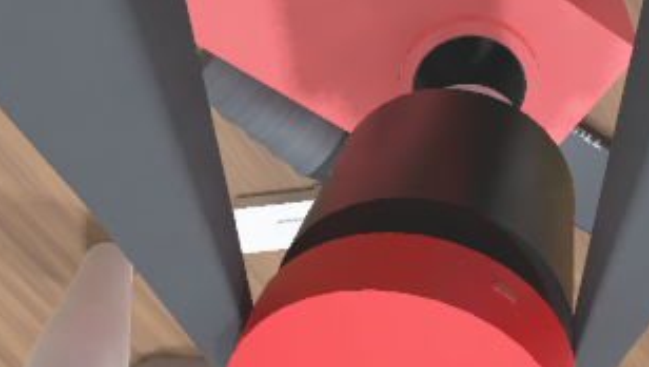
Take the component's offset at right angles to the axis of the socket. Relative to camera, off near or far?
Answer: Far

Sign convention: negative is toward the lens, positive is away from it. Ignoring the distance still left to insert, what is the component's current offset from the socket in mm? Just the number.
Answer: 2.5

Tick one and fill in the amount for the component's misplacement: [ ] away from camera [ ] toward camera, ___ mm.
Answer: Away from camera, 2.5 mm

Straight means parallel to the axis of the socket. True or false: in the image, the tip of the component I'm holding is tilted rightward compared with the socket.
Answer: True

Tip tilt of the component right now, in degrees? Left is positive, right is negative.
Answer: -10°

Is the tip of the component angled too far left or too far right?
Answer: Too far right

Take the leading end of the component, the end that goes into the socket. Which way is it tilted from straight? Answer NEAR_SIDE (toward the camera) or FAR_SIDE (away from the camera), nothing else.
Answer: FAR_SIDE
